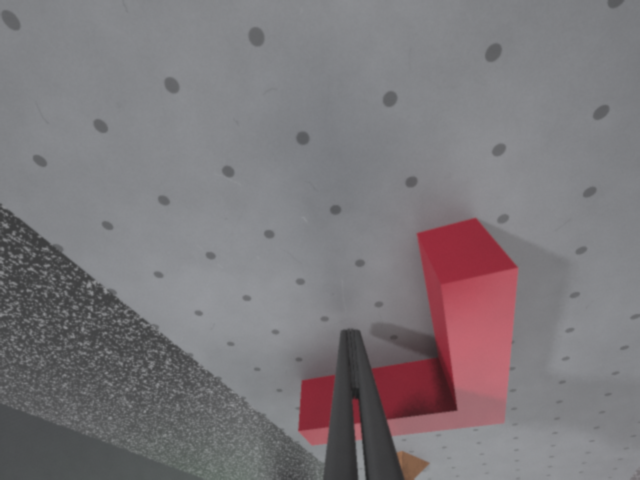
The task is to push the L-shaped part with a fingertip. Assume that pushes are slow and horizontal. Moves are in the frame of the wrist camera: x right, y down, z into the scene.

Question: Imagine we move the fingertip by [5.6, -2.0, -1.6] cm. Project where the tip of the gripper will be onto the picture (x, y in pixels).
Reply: [482, 300]

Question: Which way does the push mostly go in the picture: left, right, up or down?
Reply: right

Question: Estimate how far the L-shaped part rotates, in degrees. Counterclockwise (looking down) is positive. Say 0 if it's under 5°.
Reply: -20

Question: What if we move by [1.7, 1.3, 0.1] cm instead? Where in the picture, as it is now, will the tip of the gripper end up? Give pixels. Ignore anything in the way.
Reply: [384, 360]
